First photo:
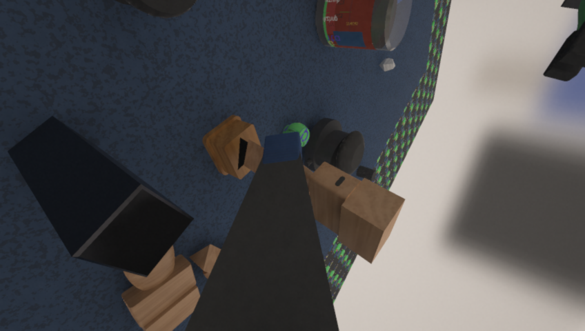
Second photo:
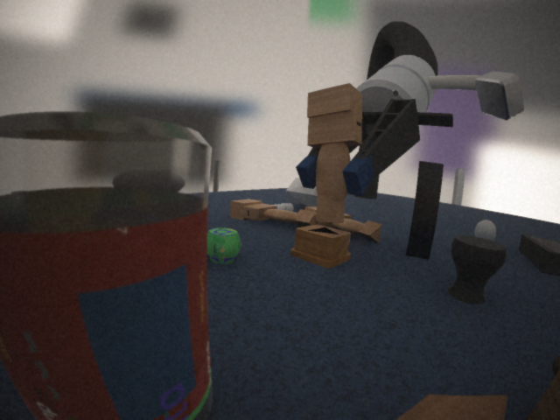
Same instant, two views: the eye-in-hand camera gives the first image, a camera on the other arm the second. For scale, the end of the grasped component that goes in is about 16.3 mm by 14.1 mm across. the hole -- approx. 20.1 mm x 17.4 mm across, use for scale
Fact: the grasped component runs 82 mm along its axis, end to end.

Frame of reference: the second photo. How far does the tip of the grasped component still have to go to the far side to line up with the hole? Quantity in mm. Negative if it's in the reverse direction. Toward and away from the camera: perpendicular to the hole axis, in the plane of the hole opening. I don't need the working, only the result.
+1.9
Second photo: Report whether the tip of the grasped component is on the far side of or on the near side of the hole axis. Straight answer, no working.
near side
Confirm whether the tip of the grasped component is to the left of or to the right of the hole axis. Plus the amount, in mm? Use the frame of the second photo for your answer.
2.9 mm right
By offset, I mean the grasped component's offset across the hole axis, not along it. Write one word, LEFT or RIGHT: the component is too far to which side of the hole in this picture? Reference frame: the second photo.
RIGHT
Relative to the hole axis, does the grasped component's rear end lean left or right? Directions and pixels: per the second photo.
left
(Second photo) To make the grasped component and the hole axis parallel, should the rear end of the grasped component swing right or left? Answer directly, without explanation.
right
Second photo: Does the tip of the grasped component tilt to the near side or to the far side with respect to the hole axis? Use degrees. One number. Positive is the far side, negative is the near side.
-7
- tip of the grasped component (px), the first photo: [252, 151]
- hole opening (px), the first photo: [246, 152]
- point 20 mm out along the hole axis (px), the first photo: [271, 163]
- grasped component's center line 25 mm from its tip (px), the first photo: [284, 170]
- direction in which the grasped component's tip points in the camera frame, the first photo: [-0.75, -0.44, 0.49]
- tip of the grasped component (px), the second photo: [329, 221]
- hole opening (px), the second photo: [324, 230]
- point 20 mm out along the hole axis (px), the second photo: [327, 198]
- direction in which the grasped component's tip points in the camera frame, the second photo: [-0.06, 1.00, 0.02]
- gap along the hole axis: 6.2 mm
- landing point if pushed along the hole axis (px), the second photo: [328, 231]
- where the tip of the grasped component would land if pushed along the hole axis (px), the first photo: [244, 148]
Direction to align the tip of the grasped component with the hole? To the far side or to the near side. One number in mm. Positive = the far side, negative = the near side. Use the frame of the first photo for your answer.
+2.8
